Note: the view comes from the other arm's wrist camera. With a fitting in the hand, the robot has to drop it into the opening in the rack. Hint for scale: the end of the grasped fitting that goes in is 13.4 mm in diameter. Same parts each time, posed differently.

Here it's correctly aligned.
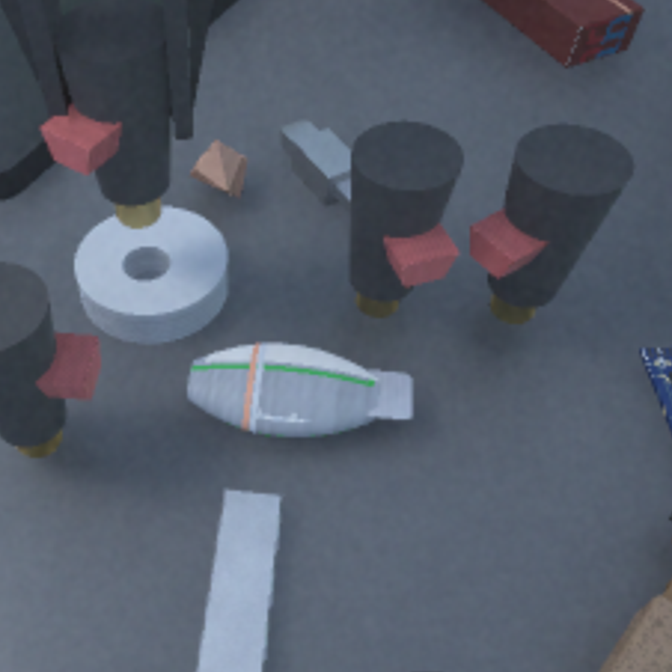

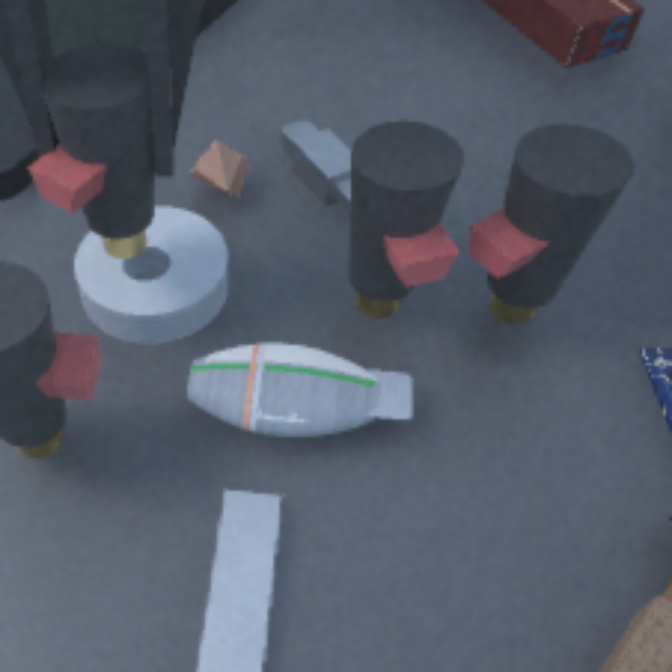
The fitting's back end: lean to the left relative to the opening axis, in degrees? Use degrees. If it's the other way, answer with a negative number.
0
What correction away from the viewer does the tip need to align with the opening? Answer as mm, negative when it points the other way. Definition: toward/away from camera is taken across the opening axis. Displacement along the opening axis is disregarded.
-1
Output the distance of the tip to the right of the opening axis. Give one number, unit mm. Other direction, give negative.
-6
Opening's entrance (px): (146, 263)
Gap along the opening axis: 8 mm

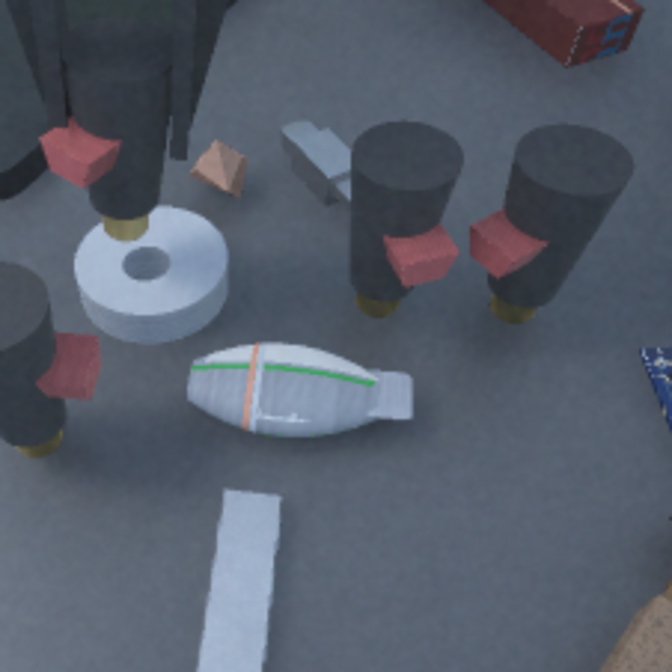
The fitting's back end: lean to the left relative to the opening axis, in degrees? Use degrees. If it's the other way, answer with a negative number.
-5
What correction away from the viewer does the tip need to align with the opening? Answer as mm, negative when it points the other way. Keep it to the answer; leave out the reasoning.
-1
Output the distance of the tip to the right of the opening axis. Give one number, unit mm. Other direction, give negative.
-5
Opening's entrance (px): (146, 263)
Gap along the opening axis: 15 mm

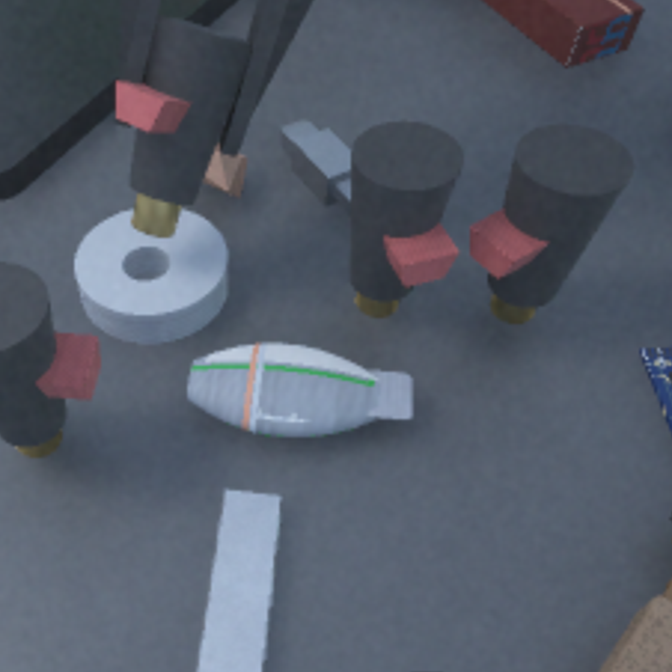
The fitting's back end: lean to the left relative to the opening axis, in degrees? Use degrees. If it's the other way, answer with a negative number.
-22
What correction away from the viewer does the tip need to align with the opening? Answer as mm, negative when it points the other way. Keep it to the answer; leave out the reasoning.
1
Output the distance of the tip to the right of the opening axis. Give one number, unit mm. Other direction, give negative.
3
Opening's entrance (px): (146, 263)
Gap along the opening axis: 14 mm

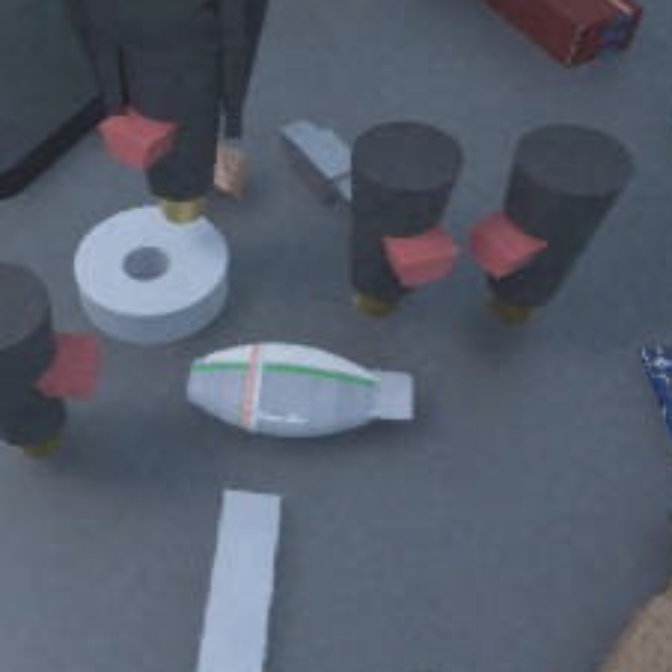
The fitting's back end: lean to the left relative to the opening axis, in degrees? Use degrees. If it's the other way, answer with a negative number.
-1
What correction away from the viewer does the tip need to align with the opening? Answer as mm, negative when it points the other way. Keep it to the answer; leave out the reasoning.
-9
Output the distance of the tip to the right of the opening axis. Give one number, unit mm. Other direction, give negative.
13
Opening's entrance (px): (146, 263)
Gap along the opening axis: 11 mm
